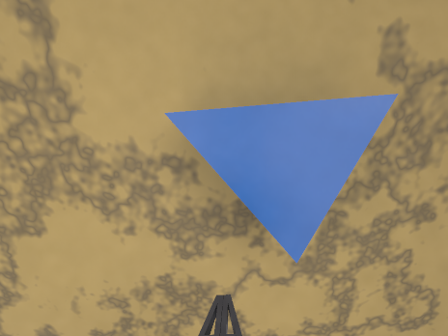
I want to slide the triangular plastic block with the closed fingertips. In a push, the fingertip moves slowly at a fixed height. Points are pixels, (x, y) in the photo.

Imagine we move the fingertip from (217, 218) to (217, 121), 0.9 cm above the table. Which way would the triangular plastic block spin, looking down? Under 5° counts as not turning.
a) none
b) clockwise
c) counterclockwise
b
